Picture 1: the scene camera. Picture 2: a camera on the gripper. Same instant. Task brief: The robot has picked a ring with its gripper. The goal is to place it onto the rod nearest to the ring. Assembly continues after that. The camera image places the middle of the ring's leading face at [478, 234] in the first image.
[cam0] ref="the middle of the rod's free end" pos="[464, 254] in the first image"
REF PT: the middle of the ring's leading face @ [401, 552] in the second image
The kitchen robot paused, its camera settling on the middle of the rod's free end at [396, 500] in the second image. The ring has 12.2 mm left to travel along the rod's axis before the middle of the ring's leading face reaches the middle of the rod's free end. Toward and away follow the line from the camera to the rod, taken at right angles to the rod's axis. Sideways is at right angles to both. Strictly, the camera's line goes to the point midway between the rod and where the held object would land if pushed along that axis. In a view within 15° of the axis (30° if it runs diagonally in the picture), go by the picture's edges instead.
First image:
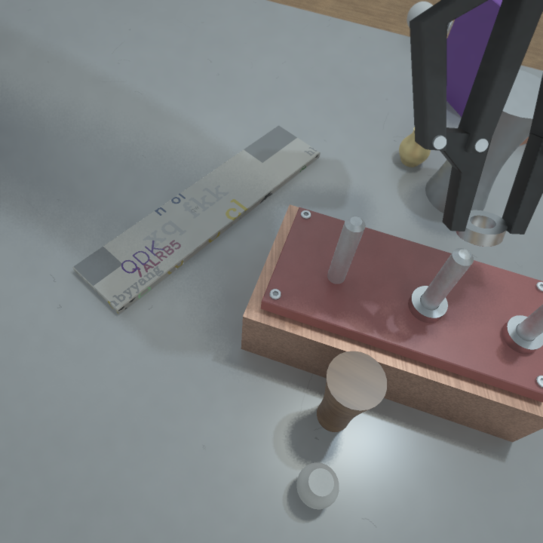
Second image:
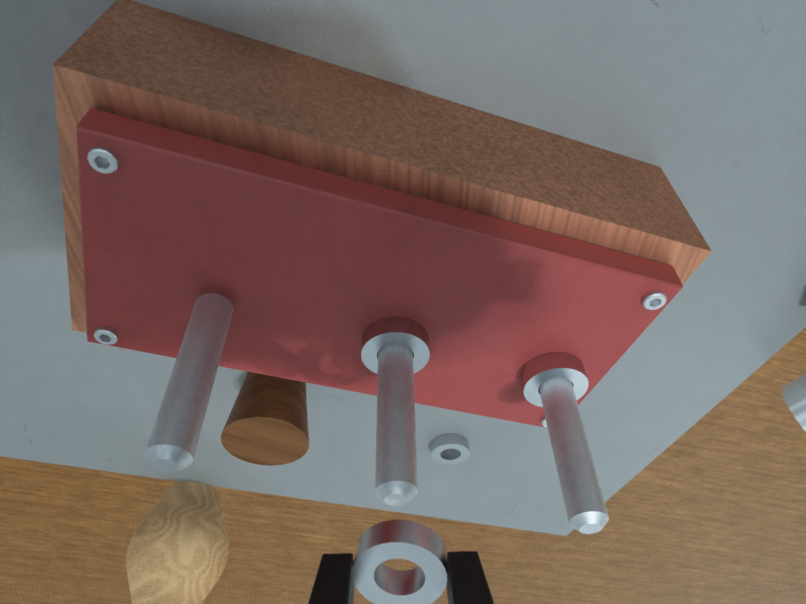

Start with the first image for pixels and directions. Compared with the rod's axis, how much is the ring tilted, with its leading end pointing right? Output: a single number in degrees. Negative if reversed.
16

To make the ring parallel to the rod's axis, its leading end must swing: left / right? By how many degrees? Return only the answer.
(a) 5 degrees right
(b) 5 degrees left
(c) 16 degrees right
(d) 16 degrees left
d

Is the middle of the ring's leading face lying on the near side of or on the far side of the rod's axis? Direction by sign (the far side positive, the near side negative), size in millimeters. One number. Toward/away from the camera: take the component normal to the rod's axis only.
1.7

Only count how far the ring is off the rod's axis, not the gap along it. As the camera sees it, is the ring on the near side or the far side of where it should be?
the far side

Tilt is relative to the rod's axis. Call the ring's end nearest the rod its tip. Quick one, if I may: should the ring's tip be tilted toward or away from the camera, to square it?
Away

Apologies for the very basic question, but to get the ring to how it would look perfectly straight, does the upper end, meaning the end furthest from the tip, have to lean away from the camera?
No

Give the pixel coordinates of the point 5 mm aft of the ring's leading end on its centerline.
[482, 223]

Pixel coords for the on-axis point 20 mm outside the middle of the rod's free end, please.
[486, 225]

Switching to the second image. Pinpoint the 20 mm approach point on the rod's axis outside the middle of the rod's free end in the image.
[397, 595]

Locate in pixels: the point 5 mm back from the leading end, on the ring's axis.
[399, 573]

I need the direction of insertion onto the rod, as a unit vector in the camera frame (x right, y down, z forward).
[-0.02, -0.69, 0.72]

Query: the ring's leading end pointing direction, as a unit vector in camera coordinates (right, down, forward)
[0.06, -0.42, 0.90]

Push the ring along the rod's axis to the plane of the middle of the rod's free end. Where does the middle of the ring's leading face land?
[400, 496]

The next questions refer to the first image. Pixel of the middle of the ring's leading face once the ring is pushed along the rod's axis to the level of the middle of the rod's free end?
[466, 251]

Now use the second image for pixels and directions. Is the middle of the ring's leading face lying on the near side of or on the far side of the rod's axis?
Near side

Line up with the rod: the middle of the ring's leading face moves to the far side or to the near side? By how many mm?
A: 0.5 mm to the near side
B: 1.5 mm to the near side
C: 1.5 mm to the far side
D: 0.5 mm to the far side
C
